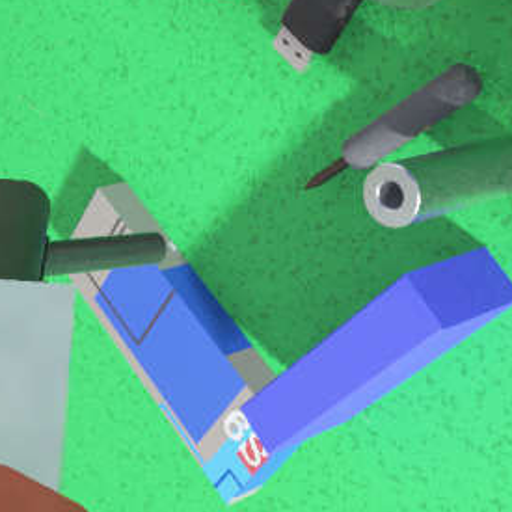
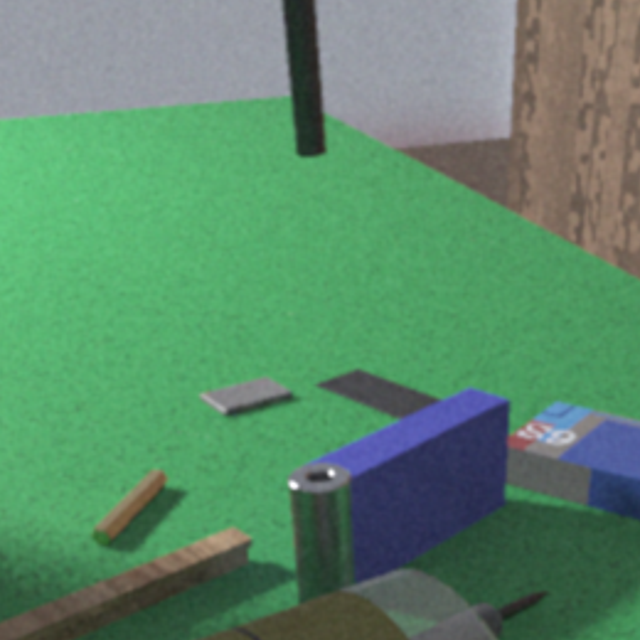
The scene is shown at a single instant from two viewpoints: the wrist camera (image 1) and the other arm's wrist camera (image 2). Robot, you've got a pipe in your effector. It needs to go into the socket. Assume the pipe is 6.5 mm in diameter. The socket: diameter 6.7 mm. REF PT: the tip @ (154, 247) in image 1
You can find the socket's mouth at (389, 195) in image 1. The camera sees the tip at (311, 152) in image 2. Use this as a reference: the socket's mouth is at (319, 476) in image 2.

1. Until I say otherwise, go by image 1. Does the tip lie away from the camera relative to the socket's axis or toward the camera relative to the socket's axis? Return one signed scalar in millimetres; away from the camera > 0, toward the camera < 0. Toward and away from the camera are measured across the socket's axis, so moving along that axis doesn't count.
1.8
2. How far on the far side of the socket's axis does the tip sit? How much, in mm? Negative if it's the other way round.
1.8
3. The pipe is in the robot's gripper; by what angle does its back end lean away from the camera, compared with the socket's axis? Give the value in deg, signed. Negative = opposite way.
-4
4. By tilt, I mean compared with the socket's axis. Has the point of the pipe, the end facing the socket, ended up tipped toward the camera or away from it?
Away from it
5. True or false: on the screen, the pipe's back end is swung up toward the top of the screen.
True
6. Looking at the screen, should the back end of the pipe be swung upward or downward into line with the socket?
downward
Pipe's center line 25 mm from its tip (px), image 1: (58, 257)
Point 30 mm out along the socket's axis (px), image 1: (307, 217)
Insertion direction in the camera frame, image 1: [0.80, -0.17, 0.57]
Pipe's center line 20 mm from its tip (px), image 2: (302, 42)
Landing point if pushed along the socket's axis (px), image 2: (329, 477)
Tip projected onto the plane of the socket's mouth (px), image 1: (381, 189)
